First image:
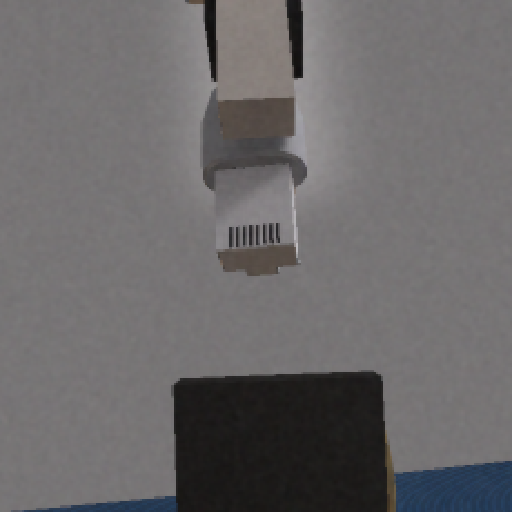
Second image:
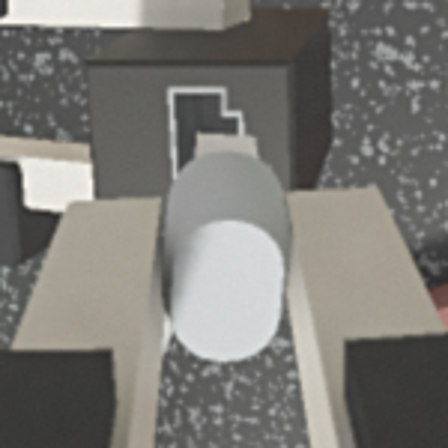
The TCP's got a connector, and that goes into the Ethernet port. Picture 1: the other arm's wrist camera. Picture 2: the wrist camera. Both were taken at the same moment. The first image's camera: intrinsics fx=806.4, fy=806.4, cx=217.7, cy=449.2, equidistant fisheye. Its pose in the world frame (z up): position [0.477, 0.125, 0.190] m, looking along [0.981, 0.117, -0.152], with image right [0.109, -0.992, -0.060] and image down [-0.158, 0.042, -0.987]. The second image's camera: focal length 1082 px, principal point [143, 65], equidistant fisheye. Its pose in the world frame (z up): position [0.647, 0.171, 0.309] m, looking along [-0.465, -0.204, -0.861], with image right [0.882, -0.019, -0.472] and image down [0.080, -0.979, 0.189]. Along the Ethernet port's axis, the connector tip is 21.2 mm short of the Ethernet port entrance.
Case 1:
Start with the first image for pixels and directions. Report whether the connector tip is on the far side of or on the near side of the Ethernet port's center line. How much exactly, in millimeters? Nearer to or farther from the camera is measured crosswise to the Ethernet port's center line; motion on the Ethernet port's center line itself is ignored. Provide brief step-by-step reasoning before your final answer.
The first image: tip at [258, 258], Ethernet port at [263, 392]
The second image: tip at [222, 182], Ethernet port at [199, 134]
Let g be the gap along the axis, d the offset away from the first image's camera, and s the offset to the right in the first image
s ≈ 0.1 mm
In the first image it looks 20.0 mm out along the axis: 0.99 g - 0.13 d = 20.0
In the second image it looks 5.7 mm across the axis (right is positive): 0.74 d + 0.67 s = 5.7
Solving: g = 21.2 mm, d = 7.6 mm
Answer: 7.6 mm to the far side
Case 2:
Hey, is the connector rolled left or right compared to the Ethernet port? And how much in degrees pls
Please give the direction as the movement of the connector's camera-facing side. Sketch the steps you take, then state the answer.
Across its tip, its midline runs from [220, 262] to [296, 255]
Matched to the Ethernet port, that would run from [219, 260] to [297, 257]
So it's rolled about 6° left
Answer: 6 deg left
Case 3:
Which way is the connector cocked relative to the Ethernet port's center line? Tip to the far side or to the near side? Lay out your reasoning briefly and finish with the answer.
Tip at [258, 258]
20 mm back along its center line: [253, 152]
If it were straight, that would be at [252, 138]
The difference has a component of 11.2 px to the far side
At about 2.62 px/mm, that's 11.2 / 2.62 = 4.3 mm
Its back end leans asin(4.3 / 20) = 12° that way, so its tip points to the near side
Answer: near side
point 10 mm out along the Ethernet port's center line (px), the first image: [260, 320]
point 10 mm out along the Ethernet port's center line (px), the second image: [181, 154]
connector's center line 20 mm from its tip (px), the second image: [225, 244]
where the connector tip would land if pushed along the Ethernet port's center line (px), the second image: [254, 134]
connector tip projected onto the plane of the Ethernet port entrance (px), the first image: [264, 399]
